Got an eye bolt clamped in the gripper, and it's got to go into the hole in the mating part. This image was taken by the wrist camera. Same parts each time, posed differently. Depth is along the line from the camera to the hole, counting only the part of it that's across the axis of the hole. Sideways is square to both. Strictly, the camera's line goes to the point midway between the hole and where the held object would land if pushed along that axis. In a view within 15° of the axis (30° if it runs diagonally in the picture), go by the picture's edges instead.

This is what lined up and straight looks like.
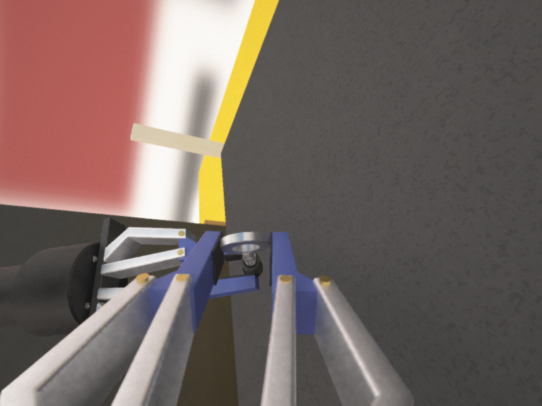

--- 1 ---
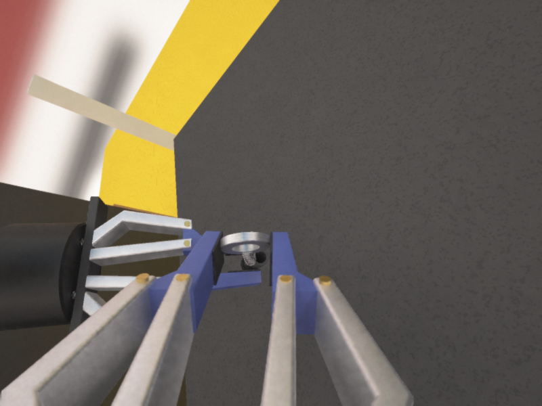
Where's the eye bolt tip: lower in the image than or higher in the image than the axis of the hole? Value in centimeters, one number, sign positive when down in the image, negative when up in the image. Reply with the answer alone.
0.5

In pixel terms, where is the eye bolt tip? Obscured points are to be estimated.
[250, 260]

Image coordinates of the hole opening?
[260, 256]

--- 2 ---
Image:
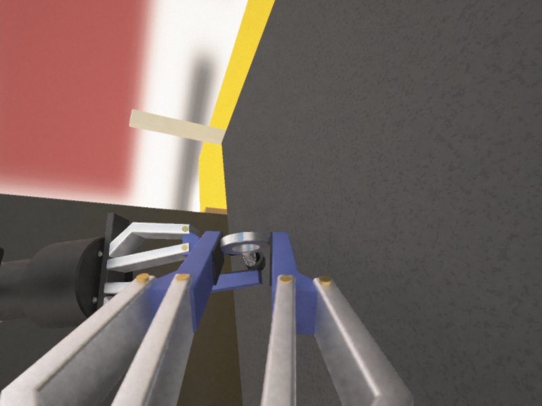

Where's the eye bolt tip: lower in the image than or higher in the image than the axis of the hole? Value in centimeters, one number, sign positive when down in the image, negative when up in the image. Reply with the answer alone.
0.3

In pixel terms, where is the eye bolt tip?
[250, 260]

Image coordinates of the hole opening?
[253, 256]

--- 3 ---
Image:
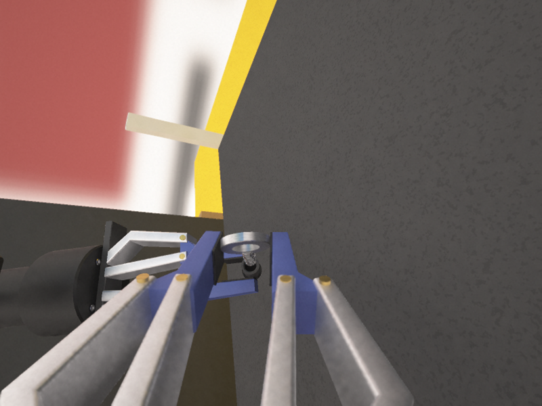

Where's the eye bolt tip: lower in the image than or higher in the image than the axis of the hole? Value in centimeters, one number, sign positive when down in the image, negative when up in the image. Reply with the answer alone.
-0.2

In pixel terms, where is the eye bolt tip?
[250, 260]

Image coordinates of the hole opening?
[250, 265]

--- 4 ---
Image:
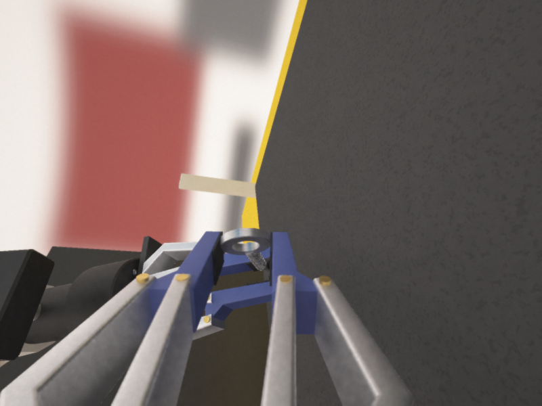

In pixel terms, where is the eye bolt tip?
[261, 265]

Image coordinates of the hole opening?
[273, 264]

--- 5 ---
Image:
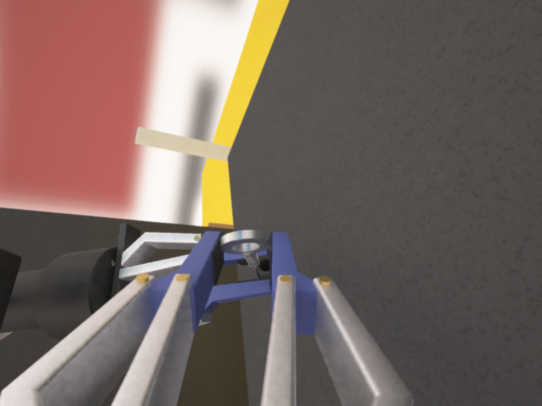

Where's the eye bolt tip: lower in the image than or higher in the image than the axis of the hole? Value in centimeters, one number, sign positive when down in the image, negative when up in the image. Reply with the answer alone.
0.0

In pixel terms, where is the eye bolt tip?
[254, 262]

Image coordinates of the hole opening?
[265, 264]

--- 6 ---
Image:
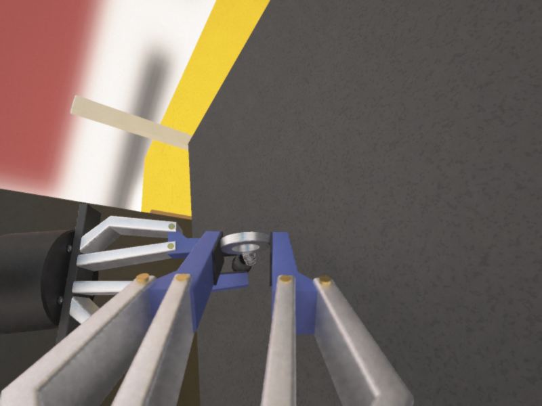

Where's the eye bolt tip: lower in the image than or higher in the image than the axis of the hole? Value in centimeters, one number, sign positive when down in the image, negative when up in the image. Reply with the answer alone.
0.2

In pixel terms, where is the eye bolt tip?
[250, 260]

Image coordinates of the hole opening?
[246, 257]

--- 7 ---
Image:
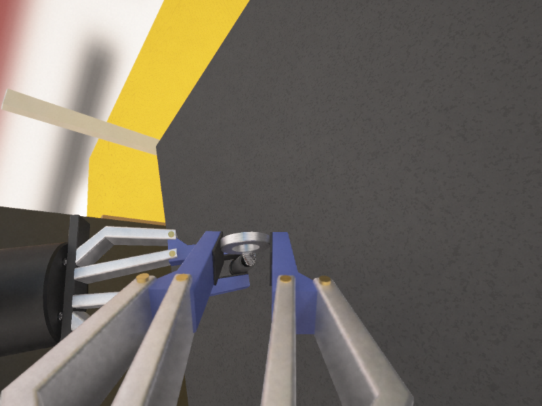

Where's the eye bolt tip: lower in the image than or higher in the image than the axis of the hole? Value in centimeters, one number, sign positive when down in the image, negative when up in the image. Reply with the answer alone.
0.3

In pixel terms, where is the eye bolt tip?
[250, 260]

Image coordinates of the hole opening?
[247, 260]
